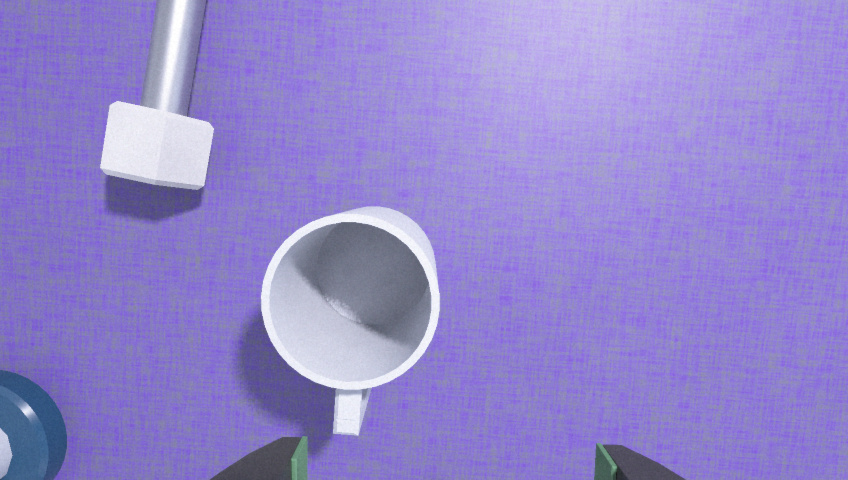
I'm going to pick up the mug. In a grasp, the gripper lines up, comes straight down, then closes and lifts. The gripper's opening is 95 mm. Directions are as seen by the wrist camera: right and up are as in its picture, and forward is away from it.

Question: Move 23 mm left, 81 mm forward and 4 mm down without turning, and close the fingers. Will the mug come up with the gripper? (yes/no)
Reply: yes

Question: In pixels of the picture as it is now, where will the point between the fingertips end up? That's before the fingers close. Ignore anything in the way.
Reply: [394, 401]
